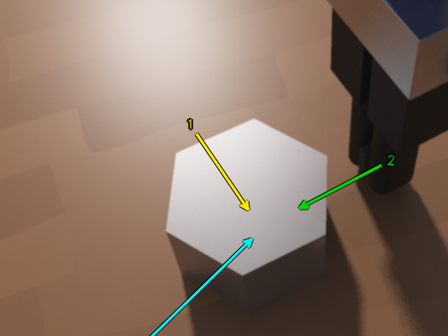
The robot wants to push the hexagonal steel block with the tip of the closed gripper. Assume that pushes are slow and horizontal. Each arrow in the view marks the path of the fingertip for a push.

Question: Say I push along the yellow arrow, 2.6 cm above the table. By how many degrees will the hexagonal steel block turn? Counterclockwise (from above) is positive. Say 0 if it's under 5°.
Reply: 0
